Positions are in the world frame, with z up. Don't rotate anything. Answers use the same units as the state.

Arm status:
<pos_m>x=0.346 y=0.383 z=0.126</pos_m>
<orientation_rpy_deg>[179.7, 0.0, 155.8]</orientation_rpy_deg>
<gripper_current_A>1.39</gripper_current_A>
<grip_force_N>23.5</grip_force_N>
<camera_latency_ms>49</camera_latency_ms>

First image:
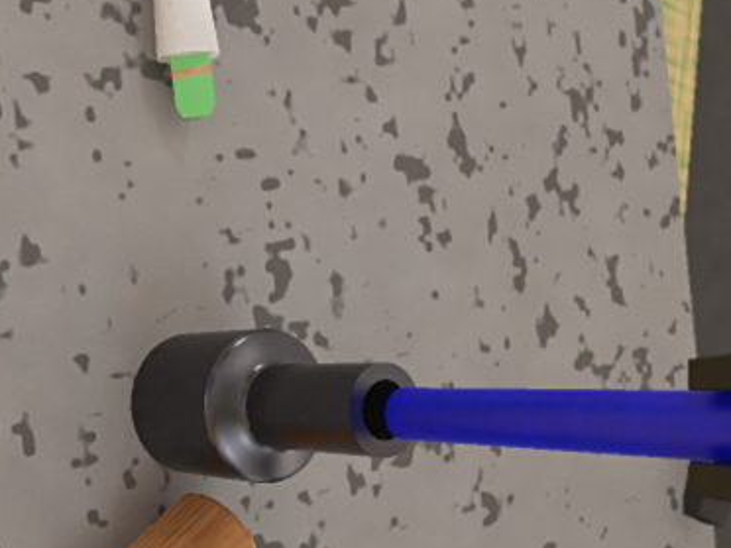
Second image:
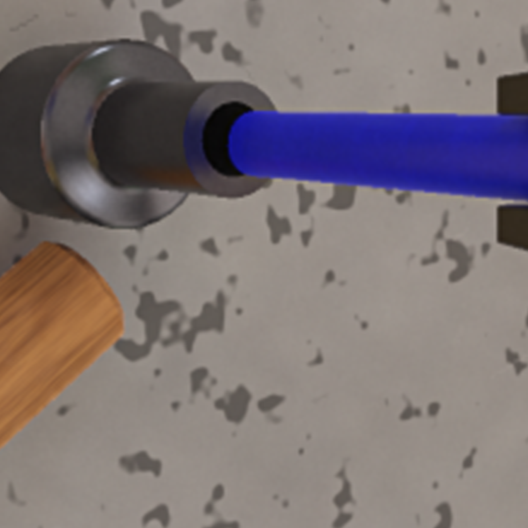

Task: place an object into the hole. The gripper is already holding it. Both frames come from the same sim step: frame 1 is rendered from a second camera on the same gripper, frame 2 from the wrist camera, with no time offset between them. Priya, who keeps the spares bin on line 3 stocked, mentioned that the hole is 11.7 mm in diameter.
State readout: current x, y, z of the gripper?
x=0.346 y=0.383 z=0.126
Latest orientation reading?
[179.7, 0.0, 155.8]
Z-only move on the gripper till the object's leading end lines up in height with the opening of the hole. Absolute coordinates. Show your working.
Now at x=0.346 y=0.383 z=0.126
Move by x=0.000 y=0.000 z=-0.003
x: 0.346 + 0.000 = 0.346
y: 0.383 + 0.000 = 0.383
z: 0.126 - 0.003 = 0.123
So: x=0.346 y=0.383 z=0.123
